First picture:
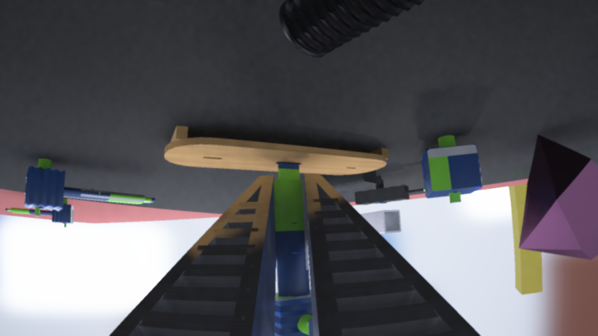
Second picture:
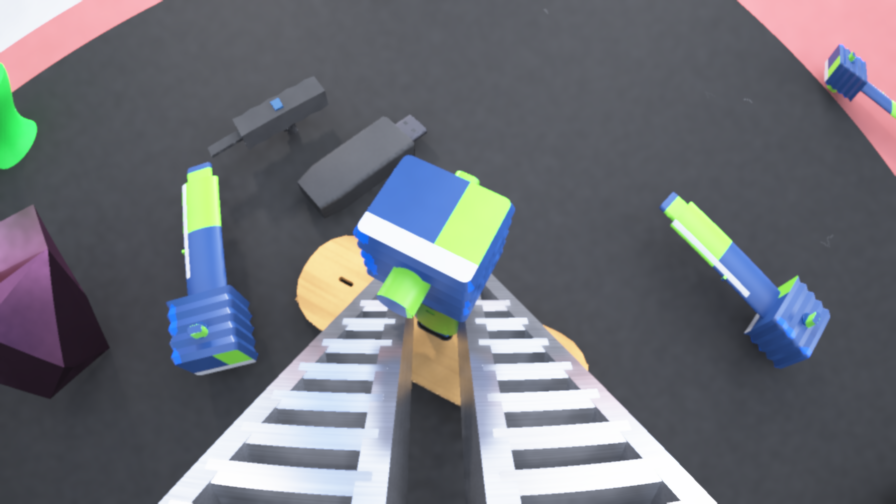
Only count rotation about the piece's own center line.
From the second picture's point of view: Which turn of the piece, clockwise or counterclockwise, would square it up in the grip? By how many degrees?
28° counterclockwise
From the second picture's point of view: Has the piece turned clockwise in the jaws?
yes
